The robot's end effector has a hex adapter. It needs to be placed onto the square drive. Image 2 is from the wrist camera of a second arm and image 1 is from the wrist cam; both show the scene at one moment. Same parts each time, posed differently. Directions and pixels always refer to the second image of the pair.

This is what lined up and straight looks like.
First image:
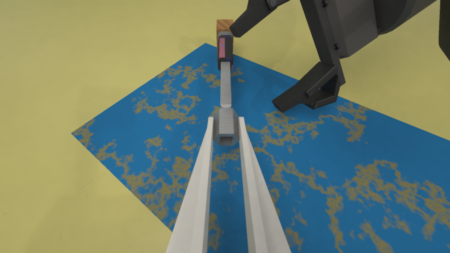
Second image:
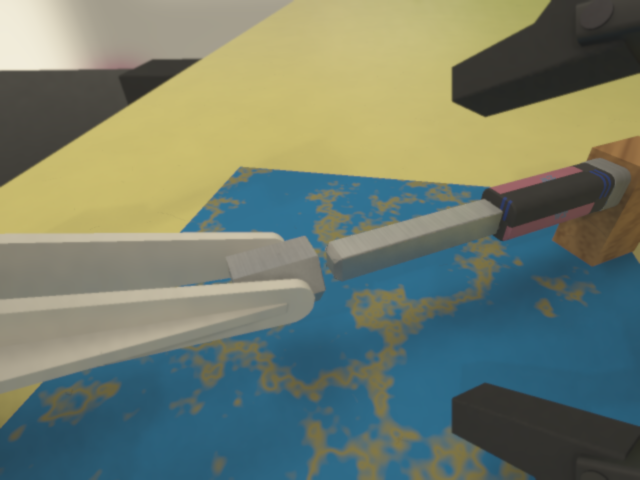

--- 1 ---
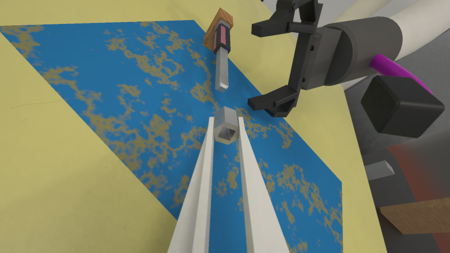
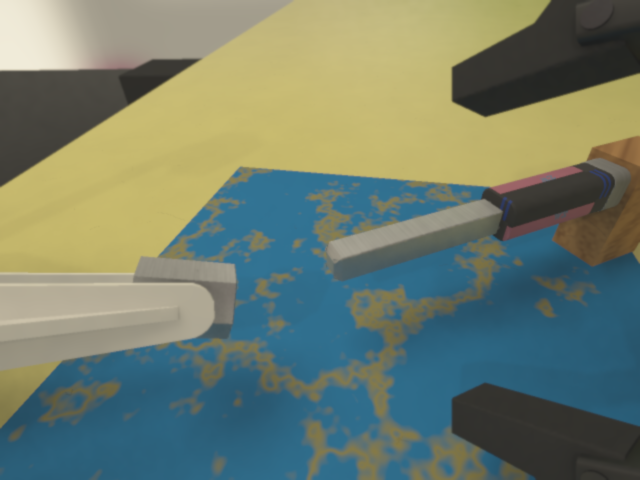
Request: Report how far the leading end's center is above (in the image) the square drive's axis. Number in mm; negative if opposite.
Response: -2.4

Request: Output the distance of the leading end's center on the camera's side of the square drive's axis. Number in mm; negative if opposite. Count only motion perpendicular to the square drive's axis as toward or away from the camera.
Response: 3.1

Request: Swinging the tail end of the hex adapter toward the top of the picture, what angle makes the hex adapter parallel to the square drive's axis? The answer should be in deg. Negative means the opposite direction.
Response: -20

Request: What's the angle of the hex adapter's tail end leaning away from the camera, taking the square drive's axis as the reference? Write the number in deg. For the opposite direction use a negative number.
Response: -5
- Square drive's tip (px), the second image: [329, 263]

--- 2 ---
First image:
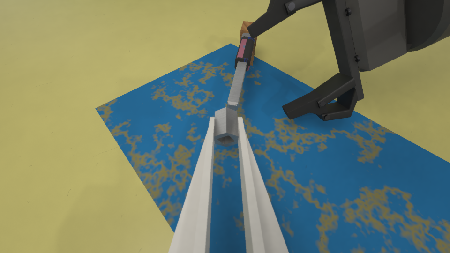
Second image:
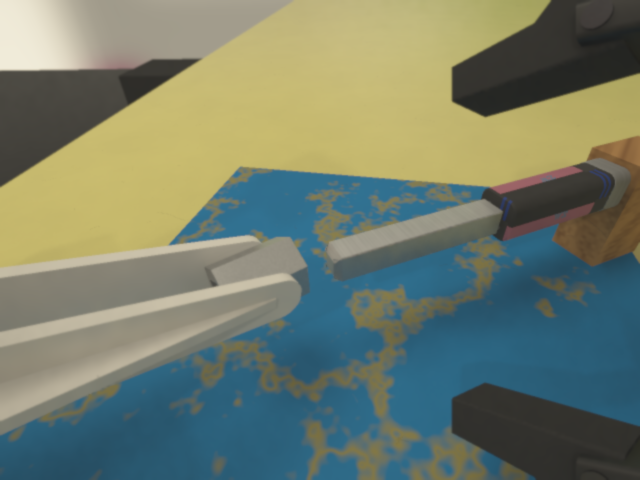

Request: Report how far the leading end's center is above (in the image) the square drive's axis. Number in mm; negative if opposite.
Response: 3.0

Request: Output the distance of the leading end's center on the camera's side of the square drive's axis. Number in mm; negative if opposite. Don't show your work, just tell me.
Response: -2.0

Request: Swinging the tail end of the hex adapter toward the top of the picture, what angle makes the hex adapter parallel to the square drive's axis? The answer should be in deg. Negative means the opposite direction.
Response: 8

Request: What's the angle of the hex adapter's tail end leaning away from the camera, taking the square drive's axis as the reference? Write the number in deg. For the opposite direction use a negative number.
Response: -8
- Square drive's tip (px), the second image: [329, 263]

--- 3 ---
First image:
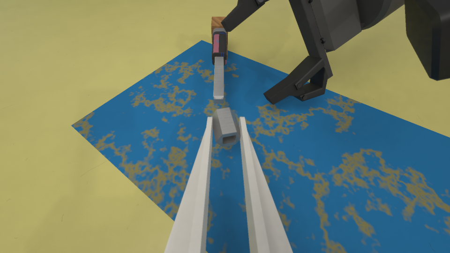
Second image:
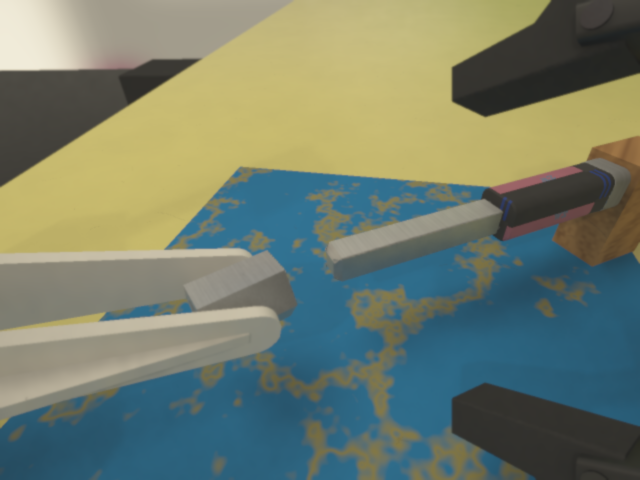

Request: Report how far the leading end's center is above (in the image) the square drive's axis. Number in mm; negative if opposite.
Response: -1.4

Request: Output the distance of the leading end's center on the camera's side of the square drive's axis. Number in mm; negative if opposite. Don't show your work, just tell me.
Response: 3.5

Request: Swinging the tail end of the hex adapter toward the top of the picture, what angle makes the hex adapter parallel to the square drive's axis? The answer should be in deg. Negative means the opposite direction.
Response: 8

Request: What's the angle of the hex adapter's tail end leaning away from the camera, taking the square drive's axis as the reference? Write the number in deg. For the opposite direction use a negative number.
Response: -8
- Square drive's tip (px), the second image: [329, 263]
